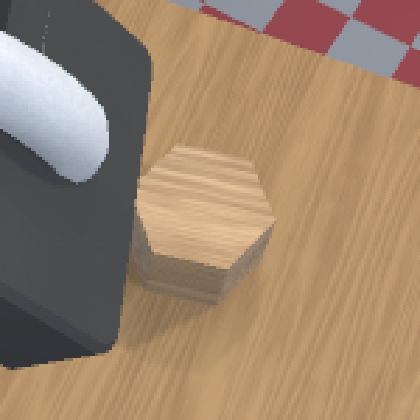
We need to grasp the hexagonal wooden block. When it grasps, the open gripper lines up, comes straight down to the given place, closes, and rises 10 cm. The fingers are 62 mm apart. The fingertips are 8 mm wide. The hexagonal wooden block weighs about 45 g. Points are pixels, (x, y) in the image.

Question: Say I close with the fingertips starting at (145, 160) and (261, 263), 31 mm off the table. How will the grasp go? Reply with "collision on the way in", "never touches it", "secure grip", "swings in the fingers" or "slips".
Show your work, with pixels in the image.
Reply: Way in: clear.
The fingers overlap it by 4 mm from their tips.
Width at the pads: 49 mm
Once gripped, the pads press on it head-on.
Weight: about 45 g
Center of mass: (196, 225), 1 mm horizontally from the middle of where it's gripped
The pads can hold that.
Answer: secure grip
